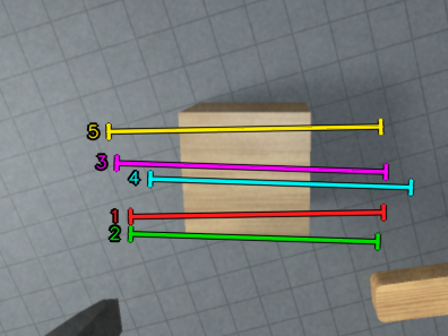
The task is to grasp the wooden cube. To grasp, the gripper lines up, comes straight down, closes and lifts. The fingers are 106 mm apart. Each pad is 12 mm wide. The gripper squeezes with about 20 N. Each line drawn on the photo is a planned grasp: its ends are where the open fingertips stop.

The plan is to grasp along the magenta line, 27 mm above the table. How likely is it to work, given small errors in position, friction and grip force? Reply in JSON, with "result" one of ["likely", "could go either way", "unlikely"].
{"result": "likely"}
